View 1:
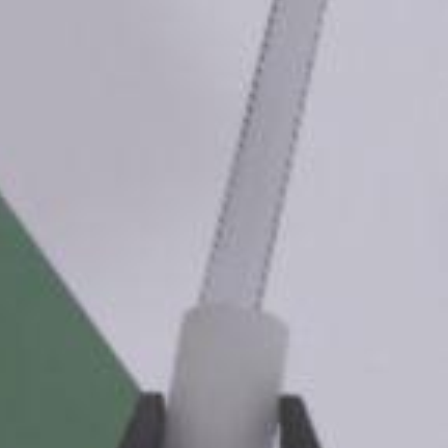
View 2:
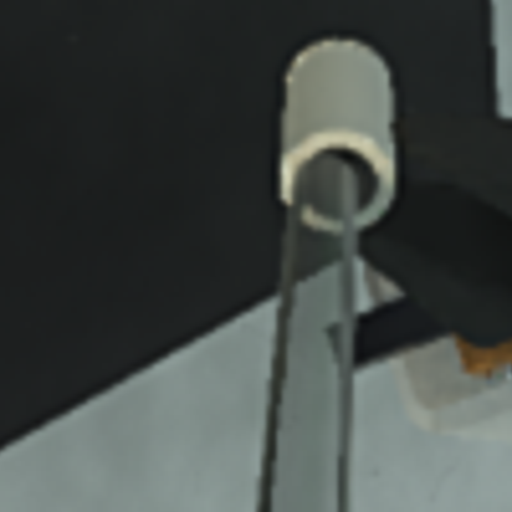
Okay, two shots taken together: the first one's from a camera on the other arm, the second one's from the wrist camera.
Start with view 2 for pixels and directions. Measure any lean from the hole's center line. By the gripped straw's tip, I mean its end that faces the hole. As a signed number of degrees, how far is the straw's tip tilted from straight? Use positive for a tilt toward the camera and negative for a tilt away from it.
-8°
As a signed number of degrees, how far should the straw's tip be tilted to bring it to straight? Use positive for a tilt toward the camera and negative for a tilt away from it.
+8°
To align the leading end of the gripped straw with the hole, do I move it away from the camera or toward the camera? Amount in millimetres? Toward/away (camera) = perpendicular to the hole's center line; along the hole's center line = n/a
Away, 0.2 mm
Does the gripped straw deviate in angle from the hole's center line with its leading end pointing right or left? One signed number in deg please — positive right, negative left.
+1
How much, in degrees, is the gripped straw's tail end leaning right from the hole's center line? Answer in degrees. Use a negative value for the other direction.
-1
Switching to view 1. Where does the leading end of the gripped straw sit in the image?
(227, 314)
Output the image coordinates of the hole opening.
(236, 322)
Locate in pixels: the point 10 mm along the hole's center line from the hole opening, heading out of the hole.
(246, 258)
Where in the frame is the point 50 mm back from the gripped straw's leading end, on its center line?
(288, 52)
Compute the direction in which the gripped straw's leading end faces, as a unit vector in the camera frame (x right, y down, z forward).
[-0.19, 0.79, -0.59]
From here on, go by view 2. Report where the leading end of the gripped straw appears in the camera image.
(323, 185)
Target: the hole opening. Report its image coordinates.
(337, 182)
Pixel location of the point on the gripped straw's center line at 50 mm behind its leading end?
(315, 319)
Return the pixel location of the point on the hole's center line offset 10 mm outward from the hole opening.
(337, 215)
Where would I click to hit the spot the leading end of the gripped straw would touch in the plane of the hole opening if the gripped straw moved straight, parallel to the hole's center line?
(323, 181)
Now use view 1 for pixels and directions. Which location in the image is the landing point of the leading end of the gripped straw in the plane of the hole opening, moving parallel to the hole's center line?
(225, 323)
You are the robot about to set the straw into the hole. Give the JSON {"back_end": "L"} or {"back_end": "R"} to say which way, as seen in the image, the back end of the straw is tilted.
{"back_end": "R"}
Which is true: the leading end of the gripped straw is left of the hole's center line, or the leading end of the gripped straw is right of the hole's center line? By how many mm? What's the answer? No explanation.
Left, 1.6 mm
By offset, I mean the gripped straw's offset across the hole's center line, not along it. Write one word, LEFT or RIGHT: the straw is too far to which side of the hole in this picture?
LEFT
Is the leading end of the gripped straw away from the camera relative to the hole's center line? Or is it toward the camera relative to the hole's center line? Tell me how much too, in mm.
Away, 1.2 mm
